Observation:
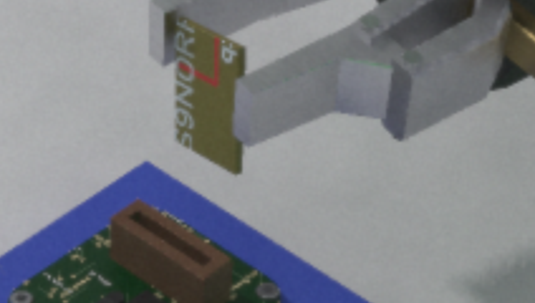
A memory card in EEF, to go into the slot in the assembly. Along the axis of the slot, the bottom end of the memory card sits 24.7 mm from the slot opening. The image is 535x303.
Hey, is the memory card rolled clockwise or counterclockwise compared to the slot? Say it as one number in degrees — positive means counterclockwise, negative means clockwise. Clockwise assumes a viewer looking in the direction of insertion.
-10

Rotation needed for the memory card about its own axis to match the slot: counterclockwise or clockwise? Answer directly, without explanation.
Counterclockwise

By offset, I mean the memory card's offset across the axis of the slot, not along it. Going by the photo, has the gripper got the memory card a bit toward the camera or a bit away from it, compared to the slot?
A bit away from the camera, 1.8 mm.

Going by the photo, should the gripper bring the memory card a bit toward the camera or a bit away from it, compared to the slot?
A bit toward the camera, 1.8 mm.

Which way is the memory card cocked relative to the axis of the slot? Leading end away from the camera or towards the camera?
Towards

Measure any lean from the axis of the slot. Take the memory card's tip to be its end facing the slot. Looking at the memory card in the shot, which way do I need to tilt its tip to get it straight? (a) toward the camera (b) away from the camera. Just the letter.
b

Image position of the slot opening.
[170, 237]

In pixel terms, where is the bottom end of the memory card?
[207, 157]

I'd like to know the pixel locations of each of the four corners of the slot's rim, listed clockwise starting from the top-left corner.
[128, 216], [138, 209], [213, 258], [203, 265]

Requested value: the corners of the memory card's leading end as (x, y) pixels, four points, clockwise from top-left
[174, 141], [181, 139], [242, 173], [235, 176]

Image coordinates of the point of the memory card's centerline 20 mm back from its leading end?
[209, 79]

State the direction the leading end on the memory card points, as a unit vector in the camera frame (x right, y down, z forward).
[-0.01, 0.86, 0.51]

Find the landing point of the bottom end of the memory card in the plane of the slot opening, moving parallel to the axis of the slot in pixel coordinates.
[204, 233]

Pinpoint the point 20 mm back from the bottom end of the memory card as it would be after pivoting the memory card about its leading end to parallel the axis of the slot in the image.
[210, 91]
